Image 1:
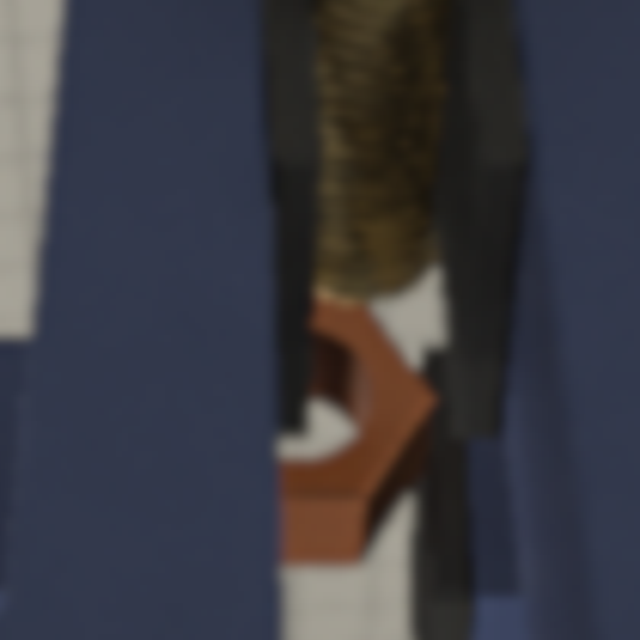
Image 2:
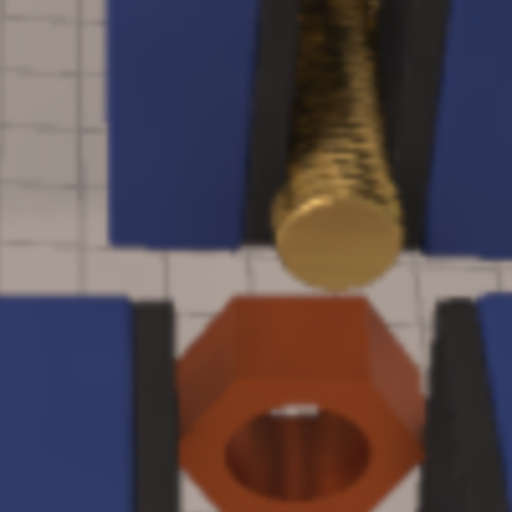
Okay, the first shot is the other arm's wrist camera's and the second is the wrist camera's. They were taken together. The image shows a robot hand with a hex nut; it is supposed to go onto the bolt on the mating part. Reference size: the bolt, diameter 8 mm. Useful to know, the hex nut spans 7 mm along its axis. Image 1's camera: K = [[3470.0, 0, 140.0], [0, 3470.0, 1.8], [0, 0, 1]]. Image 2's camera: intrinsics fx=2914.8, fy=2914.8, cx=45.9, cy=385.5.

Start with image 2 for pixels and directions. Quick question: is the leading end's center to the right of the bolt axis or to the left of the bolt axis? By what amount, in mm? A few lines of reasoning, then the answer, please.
Leading end at (294,366), bolt at (339,246)
Gap along the axis ≈ 11.0 mm
Pushed straight on, it lands at (288,244)
Its miss has a component of 50.7 px to the left
Scale that way ≈ 16.42 px/mm
Offset = 50.7 / 16.42 = 3.1 mm
Answer: 3.1 mm left
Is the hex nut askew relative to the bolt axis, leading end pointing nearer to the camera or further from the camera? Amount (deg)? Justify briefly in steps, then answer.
Leading end at (294,366)
10 mm back along its center line: (300,498)
If it were straight, that would be at (300,487)
The difference has a component of 11.6 px further from the camera
At about 12.62 px/mm, that's 11.6 / 12.62 = 0.9 mm
Its rear end leans asin(0.9 / 10) = 5° that way, so its leading end points nearer to the camera
Answer: 5° nearer
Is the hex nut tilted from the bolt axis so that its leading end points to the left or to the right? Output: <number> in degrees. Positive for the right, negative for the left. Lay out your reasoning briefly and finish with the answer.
Leading end at (294,366)
10 mm back along its center line: (300,498)
If it were straight, that would be at (300,487)
The difference has a component of 1.1 px to the left
At about 17.91 px/mm, that's 1.1 / 17.91 = 0.1 mm
Its rear end leans asin(0.1 / 10) = 1° that way, so its leading end points to the right
Answer: 1
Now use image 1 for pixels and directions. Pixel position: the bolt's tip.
(361,247)
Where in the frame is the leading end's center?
(292,390)
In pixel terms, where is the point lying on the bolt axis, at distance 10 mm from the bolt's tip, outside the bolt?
(353,377)
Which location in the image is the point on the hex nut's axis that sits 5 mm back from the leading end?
(289,444)
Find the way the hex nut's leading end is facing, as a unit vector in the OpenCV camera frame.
[-0.01, -0.65, -0.76]
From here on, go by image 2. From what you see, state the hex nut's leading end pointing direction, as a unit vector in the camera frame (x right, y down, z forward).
[0.03, -0.74, 0.67]
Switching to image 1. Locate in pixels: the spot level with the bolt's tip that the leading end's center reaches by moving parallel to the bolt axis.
(299,247)
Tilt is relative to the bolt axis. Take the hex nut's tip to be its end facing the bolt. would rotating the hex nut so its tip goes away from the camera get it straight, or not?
yes
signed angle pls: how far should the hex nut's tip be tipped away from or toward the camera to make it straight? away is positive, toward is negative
+5°
